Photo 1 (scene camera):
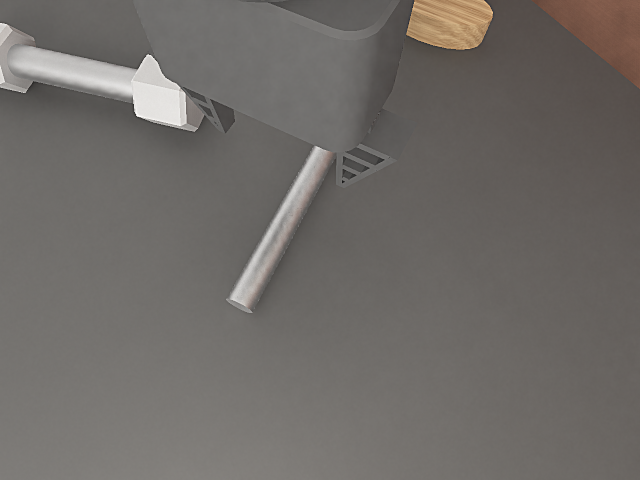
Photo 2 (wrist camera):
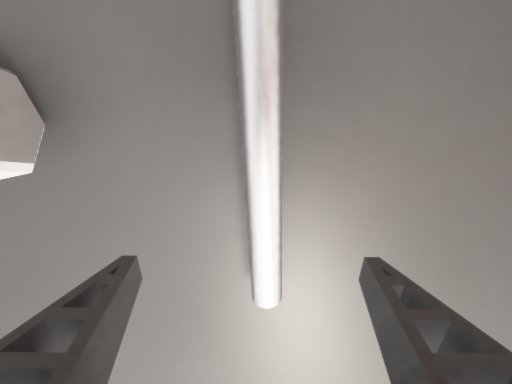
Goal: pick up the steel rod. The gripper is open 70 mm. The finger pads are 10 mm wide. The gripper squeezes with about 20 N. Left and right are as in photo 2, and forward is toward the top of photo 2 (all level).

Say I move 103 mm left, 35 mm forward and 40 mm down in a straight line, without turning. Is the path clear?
No.
